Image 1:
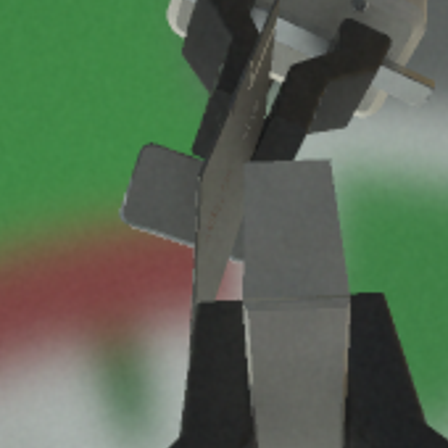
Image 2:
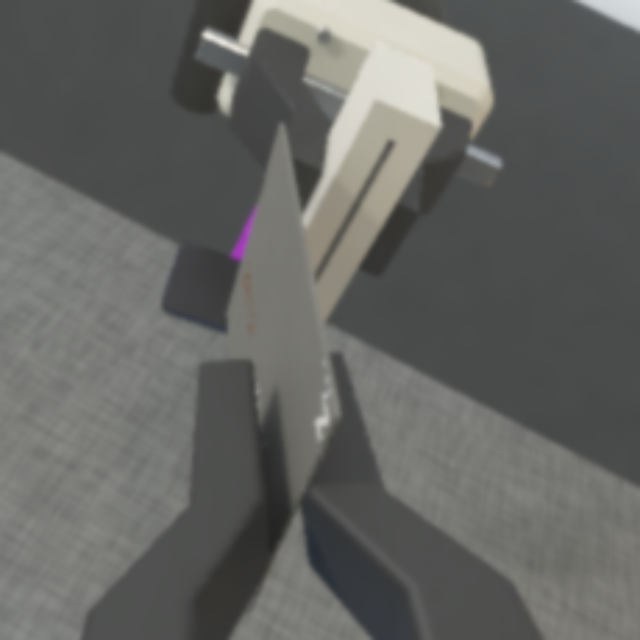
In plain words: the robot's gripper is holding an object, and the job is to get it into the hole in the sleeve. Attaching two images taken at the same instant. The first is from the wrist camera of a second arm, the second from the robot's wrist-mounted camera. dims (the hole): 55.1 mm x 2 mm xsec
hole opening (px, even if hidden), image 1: x=290, y=300
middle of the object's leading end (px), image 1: x=194, y=284
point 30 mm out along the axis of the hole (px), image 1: x=285, y=213
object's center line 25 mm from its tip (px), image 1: x=220, y=213
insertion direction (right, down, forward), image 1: [-0.01, 0.68, -0.74]
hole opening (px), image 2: x=337, y=240
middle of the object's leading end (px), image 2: x=252, y=226
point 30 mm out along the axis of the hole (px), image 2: x=331, y=315
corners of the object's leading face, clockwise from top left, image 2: x=278, y=128, x=282, y=129, x=231, y=308, x=228, y=308
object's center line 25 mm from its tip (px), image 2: x=260, y=292
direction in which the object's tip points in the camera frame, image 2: [-0.04, -0.69, 0.73]
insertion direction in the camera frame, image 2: [0.15, -0.64, 0.75]
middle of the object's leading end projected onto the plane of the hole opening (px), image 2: x=253, y=225
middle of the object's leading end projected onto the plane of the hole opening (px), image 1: x=194, y=286

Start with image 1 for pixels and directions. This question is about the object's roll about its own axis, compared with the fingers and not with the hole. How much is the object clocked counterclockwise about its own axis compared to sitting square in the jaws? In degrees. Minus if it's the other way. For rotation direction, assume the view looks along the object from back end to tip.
-16.1

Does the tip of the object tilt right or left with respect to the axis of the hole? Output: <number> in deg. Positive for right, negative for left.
-11.1

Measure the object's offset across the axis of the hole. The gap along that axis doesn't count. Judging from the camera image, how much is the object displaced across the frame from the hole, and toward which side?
20 mm toward the left

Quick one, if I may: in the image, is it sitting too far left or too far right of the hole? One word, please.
left

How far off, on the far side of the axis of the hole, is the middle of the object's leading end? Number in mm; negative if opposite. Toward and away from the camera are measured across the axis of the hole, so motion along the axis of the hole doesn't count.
-4

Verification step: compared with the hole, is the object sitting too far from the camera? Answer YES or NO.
NO

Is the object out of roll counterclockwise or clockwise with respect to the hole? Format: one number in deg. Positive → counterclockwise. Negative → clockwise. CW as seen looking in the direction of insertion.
+8.2

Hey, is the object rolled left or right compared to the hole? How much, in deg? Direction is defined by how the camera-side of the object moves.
8.2 deg right
